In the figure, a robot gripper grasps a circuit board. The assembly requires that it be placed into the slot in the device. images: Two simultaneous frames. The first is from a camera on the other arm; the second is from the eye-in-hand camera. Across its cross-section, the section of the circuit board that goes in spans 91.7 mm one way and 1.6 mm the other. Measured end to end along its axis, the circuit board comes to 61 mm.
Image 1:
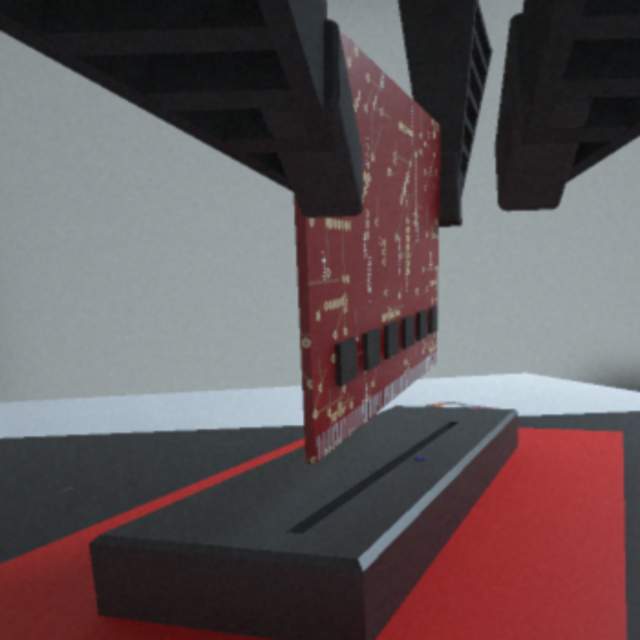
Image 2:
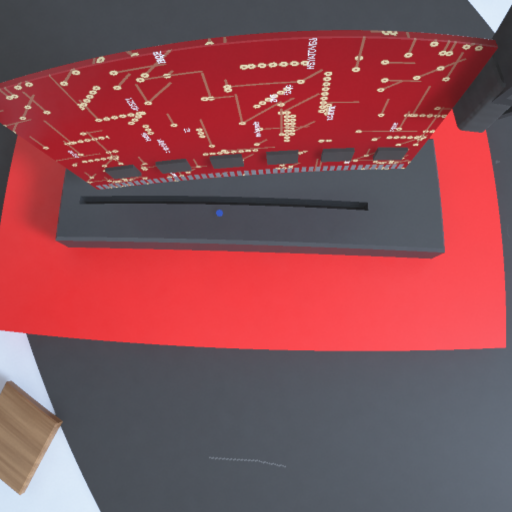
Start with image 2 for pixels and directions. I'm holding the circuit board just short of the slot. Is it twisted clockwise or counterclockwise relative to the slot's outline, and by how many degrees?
Counterclockwise, 4 degrees.
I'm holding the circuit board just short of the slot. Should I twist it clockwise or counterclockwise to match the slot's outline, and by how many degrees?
Clockwise, 4 degrees.
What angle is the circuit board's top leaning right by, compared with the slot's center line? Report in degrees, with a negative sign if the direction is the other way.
-5
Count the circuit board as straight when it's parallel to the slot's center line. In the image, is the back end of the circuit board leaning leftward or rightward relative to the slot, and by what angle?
Leftward, 5°
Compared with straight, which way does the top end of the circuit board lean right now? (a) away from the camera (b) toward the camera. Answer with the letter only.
b
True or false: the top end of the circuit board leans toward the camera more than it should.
True
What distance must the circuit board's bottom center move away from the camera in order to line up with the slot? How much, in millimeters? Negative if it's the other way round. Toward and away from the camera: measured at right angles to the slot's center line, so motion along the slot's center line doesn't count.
-3.6
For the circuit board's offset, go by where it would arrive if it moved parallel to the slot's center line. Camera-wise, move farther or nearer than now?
Nearer
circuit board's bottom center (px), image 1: (391, 399)
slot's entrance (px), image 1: (401, 458)
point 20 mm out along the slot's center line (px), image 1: (398, 361)
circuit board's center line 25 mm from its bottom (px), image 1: (390, 279)
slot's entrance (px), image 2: (220, 200)
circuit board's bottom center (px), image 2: (247, 172)
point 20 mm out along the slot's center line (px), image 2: (214, 176)
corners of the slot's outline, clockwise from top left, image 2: (83, 196), (364, 202), (364, 210), (82, 204)
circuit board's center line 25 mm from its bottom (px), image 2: (238, 136)
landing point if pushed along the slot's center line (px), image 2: (247, 186)
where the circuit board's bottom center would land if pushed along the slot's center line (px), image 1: (392, 449)
